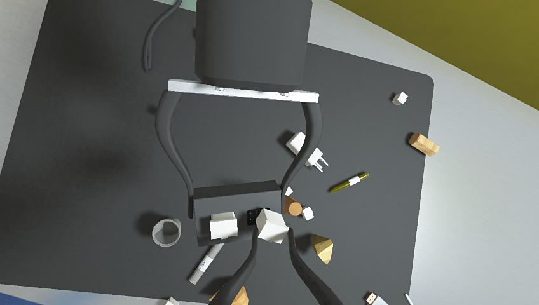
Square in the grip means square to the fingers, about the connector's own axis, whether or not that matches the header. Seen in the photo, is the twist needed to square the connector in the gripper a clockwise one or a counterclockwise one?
It's a counterclockwise twist.
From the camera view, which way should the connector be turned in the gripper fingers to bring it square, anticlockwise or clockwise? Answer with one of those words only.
anticlockwise
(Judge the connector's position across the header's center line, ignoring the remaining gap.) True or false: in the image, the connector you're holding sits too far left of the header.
False
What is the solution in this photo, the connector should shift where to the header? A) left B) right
A
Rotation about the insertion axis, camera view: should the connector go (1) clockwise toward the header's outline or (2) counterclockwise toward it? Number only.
2
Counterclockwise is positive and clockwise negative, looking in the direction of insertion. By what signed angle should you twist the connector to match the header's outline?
+27°
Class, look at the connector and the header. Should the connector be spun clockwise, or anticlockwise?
anticlockwise
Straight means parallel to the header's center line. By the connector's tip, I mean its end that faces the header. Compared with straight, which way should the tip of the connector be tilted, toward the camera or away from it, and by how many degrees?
Away from the camera, 5°
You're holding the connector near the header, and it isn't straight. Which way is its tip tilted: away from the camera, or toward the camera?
toward
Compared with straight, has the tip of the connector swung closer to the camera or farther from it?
closer
